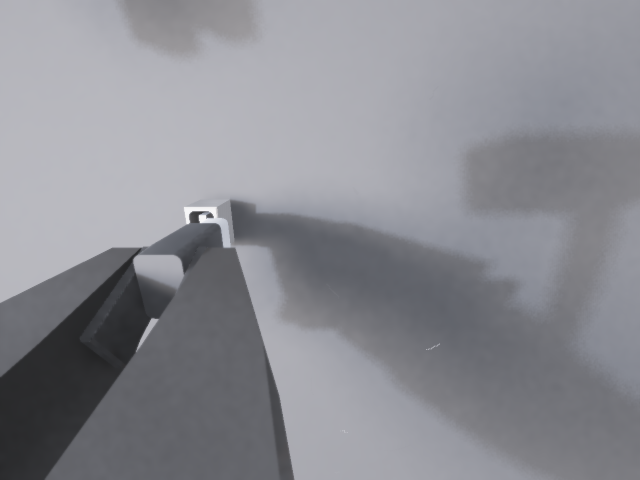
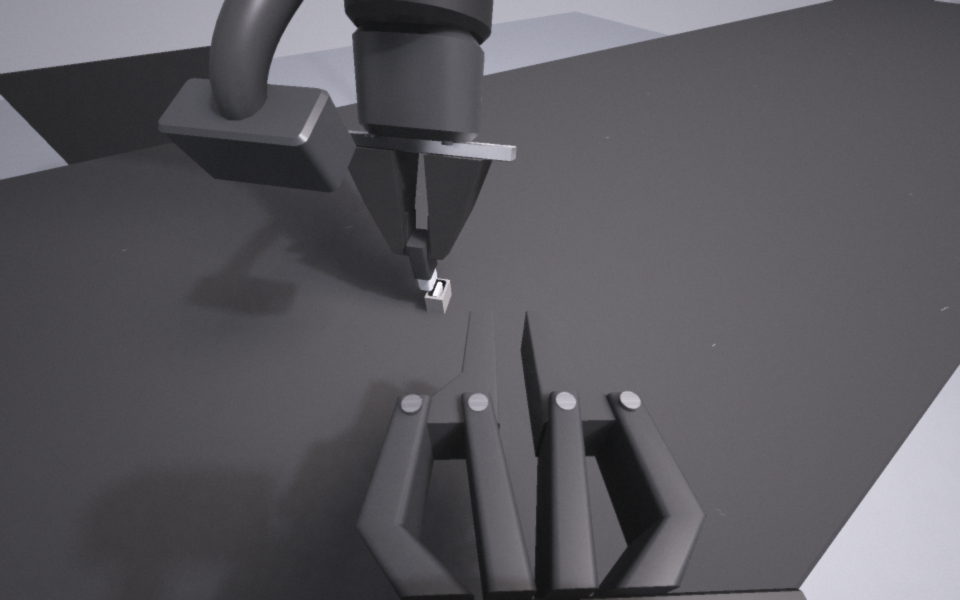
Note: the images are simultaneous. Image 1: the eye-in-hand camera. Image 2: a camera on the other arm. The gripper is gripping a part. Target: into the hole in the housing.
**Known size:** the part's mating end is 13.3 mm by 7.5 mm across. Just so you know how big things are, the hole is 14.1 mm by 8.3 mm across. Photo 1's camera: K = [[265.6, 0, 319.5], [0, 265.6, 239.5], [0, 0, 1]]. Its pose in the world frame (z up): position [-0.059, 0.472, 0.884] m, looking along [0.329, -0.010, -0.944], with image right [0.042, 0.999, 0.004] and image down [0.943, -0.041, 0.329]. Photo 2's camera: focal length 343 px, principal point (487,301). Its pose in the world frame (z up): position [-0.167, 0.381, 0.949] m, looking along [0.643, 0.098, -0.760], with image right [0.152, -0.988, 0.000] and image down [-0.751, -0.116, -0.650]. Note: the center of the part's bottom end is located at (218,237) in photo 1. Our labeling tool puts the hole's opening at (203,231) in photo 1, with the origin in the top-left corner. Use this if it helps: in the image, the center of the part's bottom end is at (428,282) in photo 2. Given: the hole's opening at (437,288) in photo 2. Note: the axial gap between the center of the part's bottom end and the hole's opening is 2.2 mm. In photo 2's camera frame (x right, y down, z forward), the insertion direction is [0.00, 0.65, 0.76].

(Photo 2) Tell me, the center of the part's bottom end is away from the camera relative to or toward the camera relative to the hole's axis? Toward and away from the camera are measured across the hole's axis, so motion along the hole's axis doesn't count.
Away
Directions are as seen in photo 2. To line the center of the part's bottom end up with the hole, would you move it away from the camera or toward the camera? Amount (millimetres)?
4 mm toward
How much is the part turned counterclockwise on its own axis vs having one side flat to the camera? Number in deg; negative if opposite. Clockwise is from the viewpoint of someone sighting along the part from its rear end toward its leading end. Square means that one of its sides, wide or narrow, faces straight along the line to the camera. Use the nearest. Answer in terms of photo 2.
-26
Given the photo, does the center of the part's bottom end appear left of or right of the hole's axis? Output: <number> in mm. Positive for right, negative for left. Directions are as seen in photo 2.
-4
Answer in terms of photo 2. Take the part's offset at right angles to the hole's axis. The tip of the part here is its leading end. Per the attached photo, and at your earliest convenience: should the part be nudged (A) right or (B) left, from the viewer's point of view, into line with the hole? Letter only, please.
A
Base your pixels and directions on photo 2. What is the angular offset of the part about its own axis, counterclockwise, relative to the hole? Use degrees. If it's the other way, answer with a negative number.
0
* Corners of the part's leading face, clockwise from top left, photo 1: (204,218), (227,218), (232,256), (209,256)
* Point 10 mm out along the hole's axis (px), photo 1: (189,241)
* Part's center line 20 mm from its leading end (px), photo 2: (423,257)
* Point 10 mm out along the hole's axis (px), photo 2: (435,276)
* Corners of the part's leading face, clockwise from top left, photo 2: (426,273), (437,275), (431,291), (419,289)
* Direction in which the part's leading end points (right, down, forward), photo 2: [0.01, 0.65, 0.76]
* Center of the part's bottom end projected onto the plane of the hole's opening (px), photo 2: (429,284)
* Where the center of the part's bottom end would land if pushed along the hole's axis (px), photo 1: (220,235)
